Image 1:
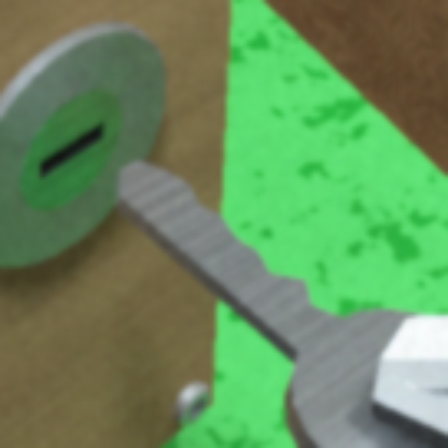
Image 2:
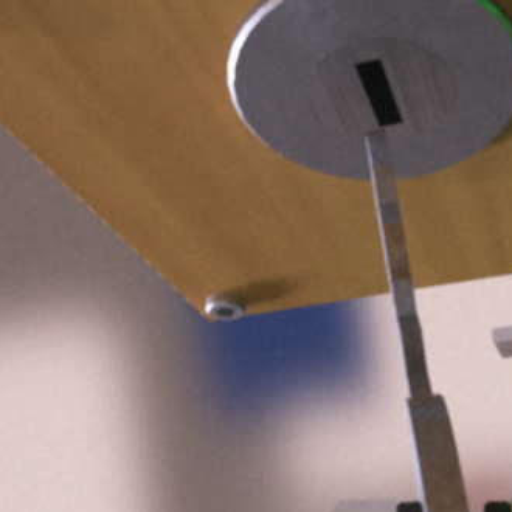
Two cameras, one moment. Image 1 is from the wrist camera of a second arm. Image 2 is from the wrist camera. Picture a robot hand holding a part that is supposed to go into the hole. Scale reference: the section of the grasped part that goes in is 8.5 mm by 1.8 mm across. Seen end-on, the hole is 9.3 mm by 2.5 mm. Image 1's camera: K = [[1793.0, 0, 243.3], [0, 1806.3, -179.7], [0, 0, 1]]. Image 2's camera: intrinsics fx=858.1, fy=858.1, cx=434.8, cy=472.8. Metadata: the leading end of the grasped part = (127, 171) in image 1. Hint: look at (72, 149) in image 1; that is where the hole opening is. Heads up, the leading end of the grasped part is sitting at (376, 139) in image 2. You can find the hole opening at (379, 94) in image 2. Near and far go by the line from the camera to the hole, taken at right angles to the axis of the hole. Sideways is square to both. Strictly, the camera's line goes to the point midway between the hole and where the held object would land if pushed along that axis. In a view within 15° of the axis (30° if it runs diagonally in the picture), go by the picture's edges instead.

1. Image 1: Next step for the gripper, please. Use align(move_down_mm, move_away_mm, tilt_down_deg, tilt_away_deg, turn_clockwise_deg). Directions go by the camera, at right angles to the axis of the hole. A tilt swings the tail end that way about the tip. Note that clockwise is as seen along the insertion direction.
align(1.7, -1.0, -3, -5, -11)
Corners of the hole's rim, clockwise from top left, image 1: (38, 162), (104, 119), (104, 137), (39, 180)
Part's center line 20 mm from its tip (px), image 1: (264, 289)
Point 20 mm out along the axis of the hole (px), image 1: (205, 250)
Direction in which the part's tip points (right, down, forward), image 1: [-0.72, -0.49, 0.50]
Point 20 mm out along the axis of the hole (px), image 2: (389, 277)
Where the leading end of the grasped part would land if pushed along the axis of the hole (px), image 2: (373, 81)
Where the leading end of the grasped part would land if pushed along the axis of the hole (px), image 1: (85, 139)
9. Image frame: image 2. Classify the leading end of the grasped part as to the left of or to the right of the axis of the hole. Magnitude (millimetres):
1 mm left
